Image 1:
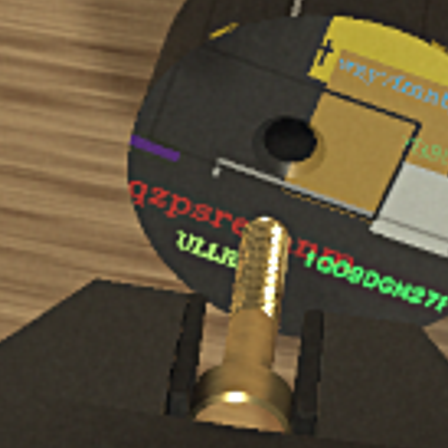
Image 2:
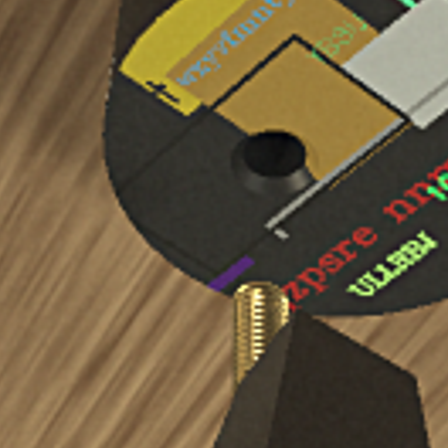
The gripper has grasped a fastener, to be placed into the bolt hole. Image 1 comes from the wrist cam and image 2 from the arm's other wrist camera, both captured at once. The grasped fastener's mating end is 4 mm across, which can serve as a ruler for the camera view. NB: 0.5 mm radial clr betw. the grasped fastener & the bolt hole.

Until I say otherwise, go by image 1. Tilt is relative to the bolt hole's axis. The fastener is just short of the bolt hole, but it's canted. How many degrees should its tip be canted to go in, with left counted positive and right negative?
-3°
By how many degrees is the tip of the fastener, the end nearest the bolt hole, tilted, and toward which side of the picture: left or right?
3° to the left
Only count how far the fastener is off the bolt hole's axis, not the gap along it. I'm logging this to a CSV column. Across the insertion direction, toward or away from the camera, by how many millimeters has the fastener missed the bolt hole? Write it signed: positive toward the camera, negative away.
0.9
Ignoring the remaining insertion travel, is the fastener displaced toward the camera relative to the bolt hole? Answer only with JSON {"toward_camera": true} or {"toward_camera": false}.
{"toward_camera": true}
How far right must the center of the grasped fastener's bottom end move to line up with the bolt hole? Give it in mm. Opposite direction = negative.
0.3
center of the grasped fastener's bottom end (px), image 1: (266, 235)
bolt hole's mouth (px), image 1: (288, 146)
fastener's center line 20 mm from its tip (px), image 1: (243, 398)
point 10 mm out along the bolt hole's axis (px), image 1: (274, 212)
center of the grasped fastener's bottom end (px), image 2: (260, 300)
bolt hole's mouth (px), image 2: (274, 162)
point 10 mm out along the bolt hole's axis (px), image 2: (272, 256)
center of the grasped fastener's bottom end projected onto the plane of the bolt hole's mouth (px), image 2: (263, 160)
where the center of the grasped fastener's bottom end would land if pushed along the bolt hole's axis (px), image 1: (287, 138)
